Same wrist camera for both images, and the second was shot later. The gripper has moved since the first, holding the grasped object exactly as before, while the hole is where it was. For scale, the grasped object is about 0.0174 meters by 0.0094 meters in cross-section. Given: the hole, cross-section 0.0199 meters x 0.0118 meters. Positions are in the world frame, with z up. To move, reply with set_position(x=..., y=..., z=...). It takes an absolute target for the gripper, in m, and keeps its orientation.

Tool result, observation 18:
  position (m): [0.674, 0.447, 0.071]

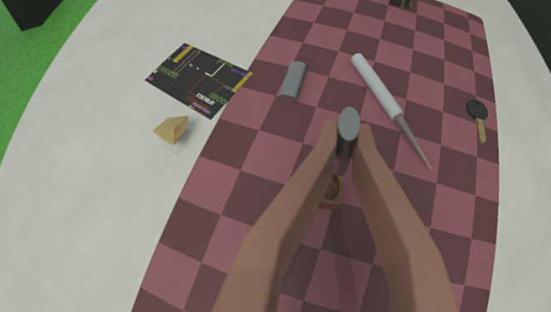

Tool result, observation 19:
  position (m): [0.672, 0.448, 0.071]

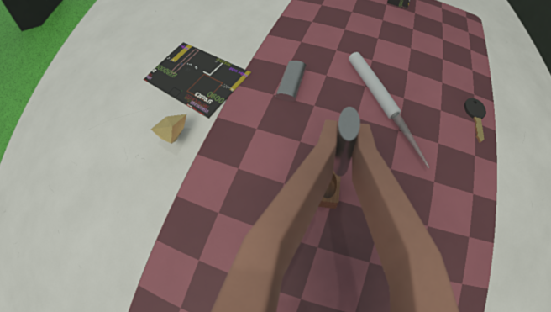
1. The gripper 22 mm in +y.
set_position(x=0.672, y=0.470, z=0.071)
